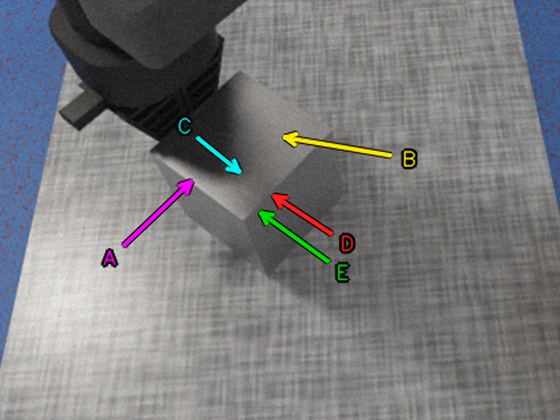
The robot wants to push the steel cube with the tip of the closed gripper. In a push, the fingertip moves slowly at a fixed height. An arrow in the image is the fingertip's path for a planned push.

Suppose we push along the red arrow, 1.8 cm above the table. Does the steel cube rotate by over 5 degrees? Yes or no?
No
